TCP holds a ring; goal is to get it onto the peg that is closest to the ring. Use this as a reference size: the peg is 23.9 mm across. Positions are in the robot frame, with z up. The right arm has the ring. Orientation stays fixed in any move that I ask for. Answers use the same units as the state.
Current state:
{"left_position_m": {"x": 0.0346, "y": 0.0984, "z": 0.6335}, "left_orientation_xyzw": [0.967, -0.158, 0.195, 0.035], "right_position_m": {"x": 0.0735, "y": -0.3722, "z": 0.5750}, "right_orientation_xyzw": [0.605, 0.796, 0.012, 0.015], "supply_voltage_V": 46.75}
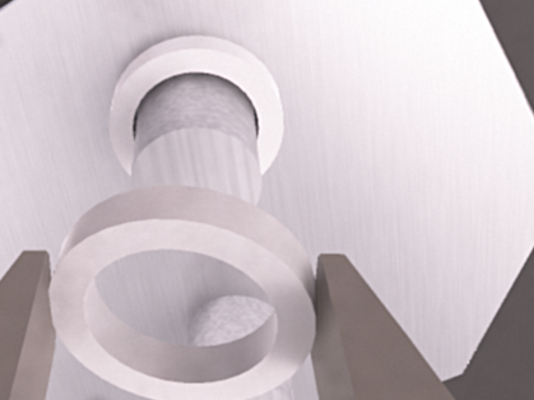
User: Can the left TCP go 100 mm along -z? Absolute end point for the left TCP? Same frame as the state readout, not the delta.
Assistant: {"x": 0.0346, "y": 0.0984, "z": 0.5335}
